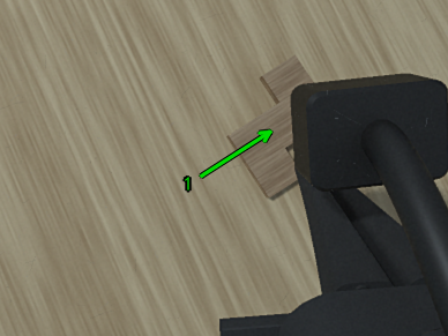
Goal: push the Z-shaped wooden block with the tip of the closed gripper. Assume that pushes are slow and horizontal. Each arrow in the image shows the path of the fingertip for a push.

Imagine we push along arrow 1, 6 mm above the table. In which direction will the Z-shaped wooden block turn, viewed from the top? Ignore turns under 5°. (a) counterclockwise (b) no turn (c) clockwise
b
